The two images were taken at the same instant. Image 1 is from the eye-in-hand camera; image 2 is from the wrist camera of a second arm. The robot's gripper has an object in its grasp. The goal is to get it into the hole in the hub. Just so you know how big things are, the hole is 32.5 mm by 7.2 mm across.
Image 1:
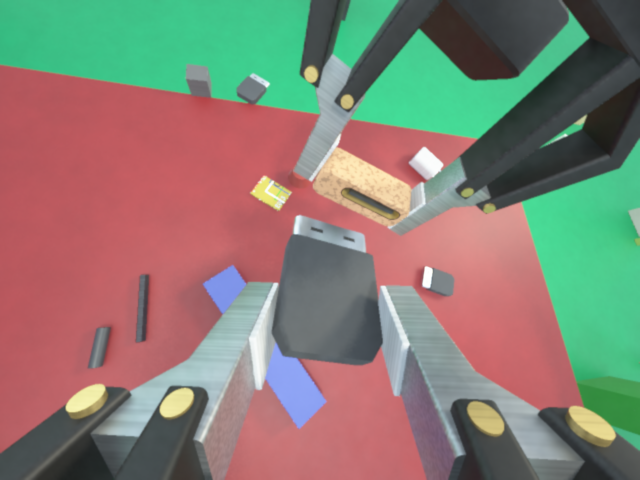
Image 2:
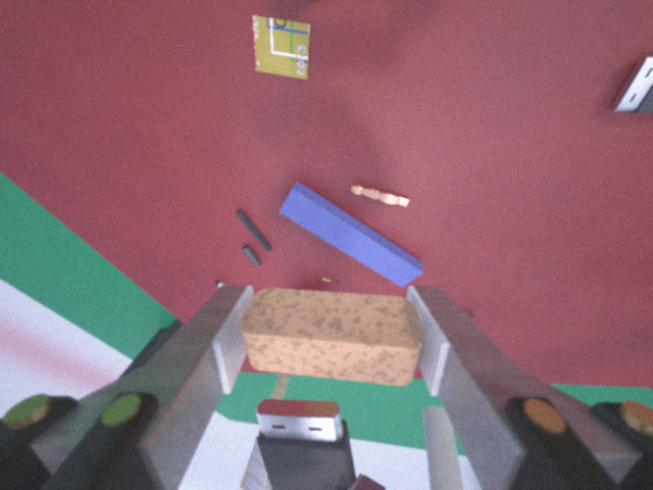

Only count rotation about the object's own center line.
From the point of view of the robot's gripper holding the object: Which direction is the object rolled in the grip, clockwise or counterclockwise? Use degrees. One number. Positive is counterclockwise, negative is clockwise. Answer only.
-23
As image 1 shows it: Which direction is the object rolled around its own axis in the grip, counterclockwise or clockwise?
Clockwise
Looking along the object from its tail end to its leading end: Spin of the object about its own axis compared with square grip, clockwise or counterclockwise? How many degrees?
Clockwise, 23°
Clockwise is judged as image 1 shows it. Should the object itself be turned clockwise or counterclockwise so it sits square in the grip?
Counterclockwise
